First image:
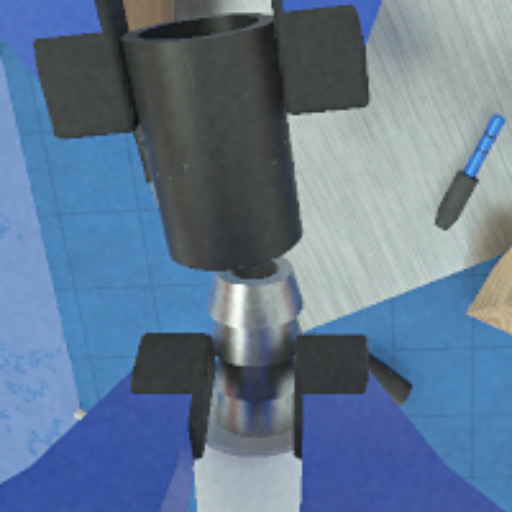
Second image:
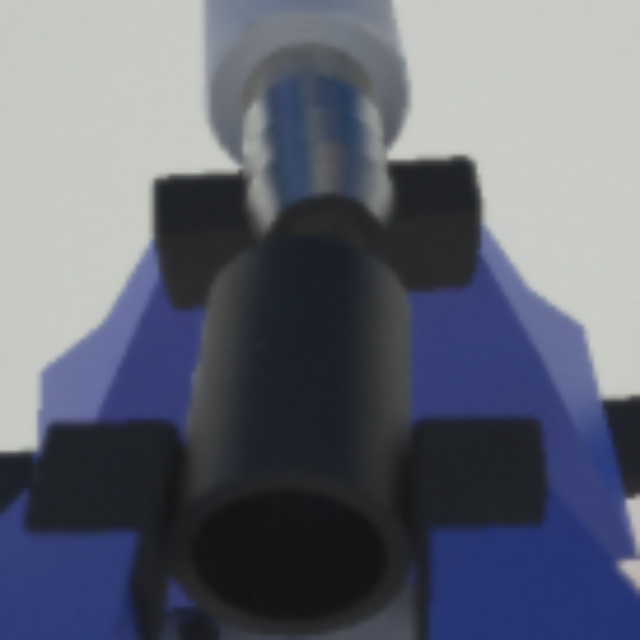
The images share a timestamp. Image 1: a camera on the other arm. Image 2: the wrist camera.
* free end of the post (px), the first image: (254, 268)
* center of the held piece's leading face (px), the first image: (236, 241)
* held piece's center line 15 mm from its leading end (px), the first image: (217, 132)
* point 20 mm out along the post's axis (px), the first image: (248, 129)
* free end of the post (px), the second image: (325, 243)
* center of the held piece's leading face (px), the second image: (309, 316)
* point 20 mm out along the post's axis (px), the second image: (342, 394)
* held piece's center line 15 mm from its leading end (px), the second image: (300, 436)
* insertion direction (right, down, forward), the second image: [-0.15, -0.62, 0.77]
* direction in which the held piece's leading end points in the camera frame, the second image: [-0.03, -0.62, 0.78]
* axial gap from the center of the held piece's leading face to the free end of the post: 6 mm
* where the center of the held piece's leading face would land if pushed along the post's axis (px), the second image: (306, 276)
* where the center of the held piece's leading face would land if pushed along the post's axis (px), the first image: (238, 279)
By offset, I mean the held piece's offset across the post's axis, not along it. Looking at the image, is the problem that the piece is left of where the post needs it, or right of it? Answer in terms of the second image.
It's left of it.
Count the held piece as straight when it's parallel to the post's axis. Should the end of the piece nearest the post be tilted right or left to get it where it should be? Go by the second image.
left
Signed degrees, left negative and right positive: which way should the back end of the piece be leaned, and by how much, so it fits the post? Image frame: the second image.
+7°
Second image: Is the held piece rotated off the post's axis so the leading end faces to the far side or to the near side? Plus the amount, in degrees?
0°
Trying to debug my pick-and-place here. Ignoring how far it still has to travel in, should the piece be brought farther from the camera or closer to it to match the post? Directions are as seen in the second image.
Closer
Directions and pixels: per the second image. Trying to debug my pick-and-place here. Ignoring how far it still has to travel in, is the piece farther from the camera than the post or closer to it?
Farther
